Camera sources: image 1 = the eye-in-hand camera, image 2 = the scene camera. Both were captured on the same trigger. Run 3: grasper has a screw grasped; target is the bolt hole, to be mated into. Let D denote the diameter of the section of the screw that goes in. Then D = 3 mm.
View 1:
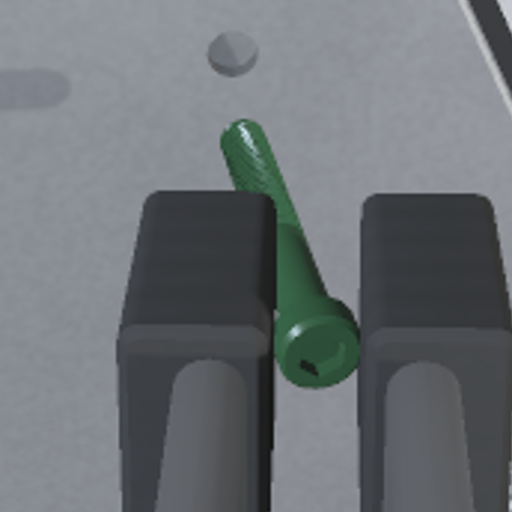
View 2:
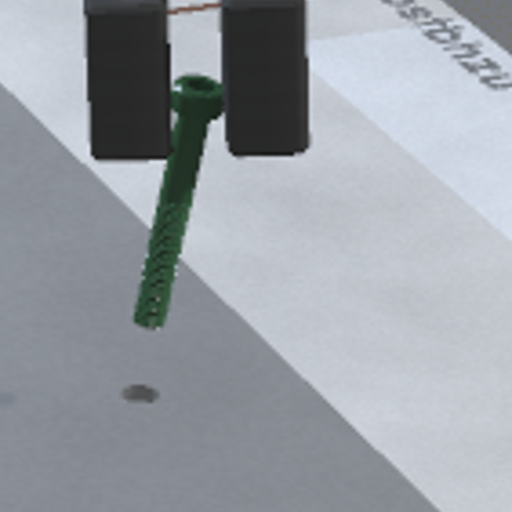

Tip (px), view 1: (242, 138)
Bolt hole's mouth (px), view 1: (232, 54)
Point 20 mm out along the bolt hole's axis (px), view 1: (250, 201)
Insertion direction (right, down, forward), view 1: [-0.10, -0.40, 0.91]
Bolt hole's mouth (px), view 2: (140, 394)
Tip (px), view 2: (148, 321)
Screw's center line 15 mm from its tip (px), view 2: (181, 171)
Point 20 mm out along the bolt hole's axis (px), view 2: (155, 190)
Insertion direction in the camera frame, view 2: [-0.06, 0.91, 0.40]
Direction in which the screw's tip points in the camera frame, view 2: [-0.19, 0.88, 0.43]
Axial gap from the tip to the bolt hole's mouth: 8 mm
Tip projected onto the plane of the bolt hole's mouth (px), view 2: (142, 405)
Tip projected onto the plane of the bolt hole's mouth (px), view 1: (235, 81)
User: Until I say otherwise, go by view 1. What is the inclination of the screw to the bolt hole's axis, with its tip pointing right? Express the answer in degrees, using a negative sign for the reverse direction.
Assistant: -7
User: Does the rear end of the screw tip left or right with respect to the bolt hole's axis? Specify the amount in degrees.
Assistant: 7 deg right
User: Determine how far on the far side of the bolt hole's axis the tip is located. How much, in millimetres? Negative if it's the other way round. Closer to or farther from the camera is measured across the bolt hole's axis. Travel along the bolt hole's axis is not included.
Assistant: +2
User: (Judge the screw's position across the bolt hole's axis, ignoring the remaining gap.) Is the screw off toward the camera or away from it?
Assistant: away
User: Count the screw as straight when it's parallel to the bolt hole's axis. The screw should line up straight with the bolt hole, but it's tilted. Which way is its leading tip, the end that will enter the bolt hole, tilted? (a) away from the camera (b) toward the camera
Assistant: b
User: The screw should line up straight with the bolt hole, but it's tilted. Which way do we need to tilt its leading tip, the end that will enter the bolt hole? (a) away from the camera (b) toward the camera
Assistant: a
